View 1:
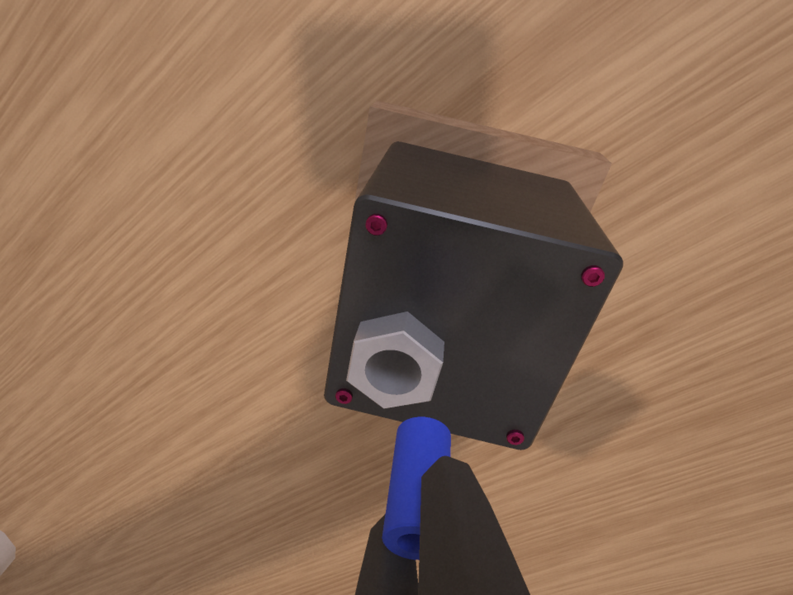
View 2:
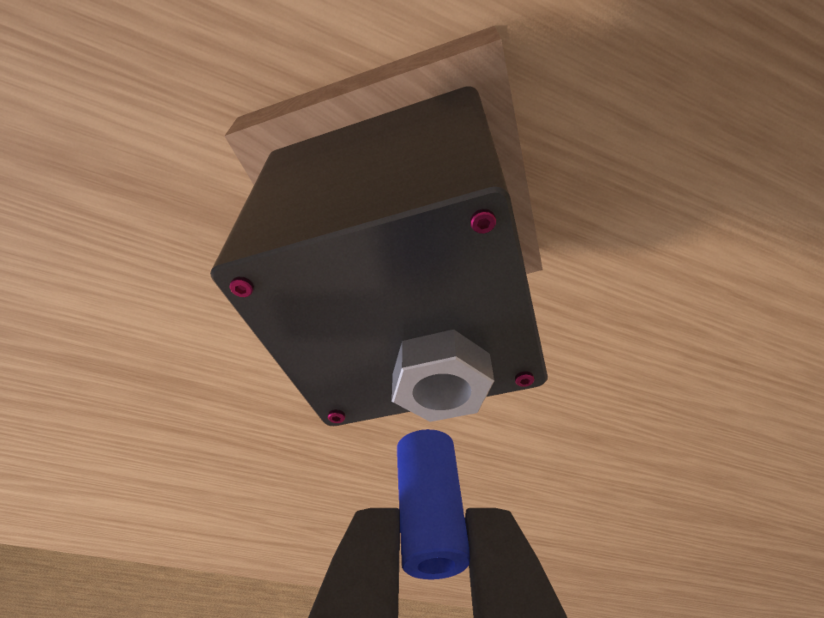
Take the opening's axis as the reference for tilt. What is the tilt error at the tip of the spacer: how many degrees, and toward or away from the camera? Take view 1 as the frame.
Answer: 4° toward the camera
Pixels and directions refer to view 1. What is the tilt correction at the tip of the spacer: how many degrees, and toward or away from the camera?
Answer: 4° away from the camera
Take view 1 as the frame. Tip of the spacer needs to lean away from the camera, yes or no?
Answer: Yes
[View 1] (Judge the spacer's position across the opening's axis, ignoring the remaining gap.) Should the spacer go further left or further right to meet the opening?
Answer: left
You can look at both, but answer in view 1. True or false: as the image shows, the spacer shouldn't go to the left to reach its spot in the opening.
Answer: False
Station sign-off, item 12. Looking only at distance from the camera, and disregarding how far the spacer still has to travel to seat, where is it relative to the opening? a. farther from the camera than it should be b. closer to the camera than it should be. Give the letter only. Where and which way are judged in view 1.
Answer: b
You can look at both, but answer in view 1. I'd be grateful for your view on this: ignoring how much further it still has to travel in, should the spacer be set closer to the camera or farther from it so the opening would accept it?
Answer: farther
